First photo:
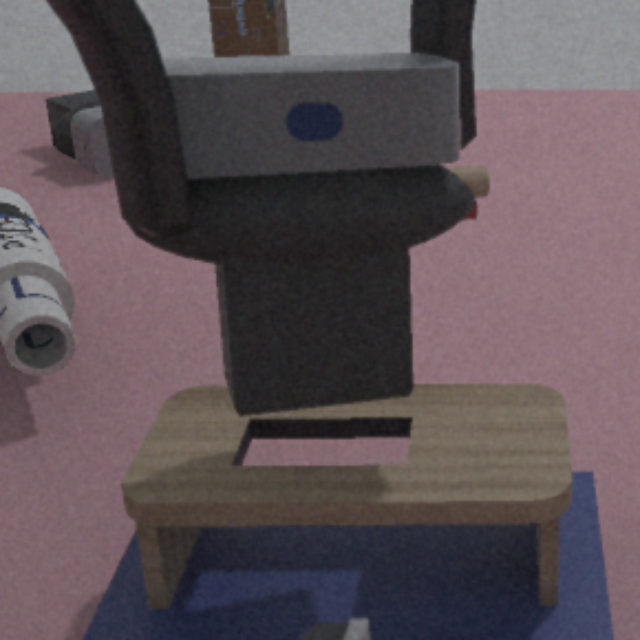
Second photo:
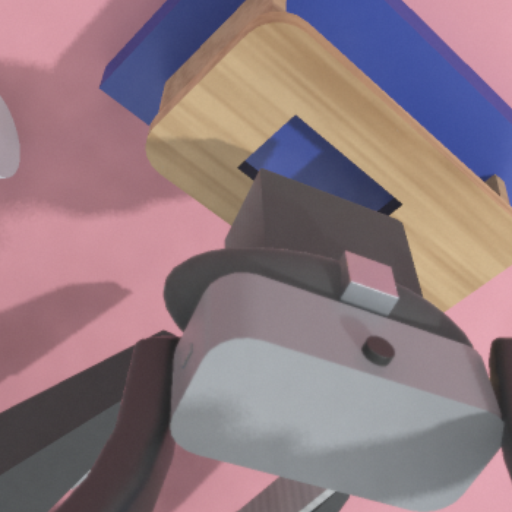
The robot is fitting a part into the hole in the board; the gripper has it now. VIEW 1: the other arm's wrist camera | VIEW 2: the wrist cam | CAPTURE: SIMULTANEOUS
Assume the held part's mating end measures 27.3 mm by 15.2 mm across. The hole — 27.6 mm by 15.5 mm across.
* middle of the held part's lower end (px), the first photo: (318, 390)
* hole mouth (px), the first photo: (325, 440)
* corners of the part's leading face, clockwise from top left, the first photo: (229, 383), (388, 366), (409, 396), (240, 416)
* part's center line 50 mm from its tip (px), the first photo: (300, 68)
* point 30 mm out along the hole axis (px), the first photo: (311, 271)
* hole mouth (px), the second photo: (321, 186)
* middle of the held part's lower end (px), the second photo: (313, 226)
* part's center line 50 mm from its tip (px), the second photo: (342, 428)
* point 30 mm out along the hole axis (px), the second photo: (322, 295)
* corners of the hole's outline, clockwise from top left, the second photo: (236, 167), (295, 114), (403, 204), (344, 250)
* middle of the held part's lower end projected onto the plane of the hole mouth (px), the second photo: (313, 192)
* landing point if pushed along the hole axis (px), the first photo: (323, 446)
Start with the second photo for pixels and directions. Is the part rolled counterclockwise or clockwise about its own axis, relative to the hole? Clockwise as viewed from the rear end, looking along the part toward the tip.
counterclockwise
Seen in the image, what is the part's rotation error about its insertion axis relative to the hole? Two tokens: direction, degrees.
anticlockwise 18.1
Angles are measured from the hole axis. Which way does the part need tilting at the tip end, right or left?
Right
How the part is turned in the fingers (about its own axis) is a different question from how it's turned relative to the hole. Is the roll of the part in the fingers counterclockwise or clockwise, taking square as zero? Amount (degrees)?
clockwise, 26.4°
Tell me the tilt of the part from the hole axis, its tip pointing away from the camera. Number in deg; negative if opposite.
4.5
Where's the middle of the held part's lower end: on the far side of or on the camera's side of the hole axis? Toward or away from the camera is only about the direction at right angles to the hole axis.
far side
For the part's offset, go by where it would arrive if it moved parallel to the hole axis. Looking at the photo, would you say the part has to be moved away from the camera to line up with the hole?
No
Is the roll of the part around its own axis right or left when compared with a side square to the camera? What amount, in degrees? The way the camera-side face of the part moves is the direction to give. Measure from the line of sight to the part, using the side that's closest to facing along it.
right, 32.4°
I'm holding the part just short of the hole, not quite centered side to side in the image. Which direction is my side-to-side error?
Leftward.
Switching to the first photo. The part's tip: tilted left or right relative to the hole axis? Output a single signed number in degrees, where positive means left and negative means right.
1.2
